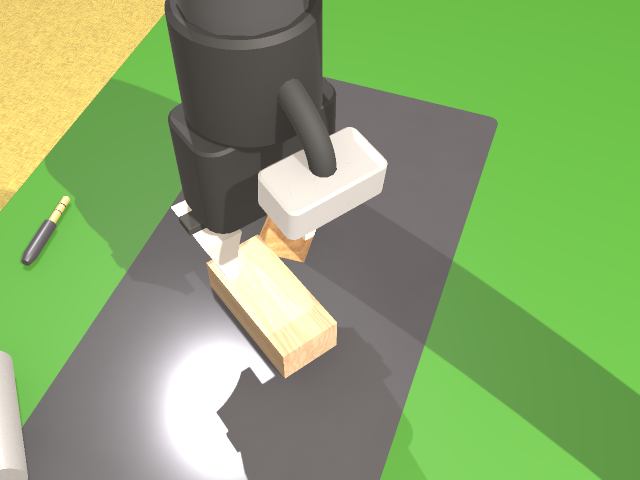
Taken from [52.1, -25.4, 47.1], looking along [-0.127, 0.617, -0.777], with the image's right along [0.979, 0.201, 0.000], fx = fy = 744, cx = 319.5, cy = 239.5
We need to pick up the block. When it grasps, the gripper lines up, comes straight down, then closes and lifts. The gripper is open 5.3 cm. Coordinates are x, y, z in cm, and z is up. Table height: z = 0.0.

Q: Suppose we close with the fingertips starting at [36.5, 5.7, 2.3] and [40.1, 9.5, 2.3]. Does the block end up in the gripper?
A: Yes.
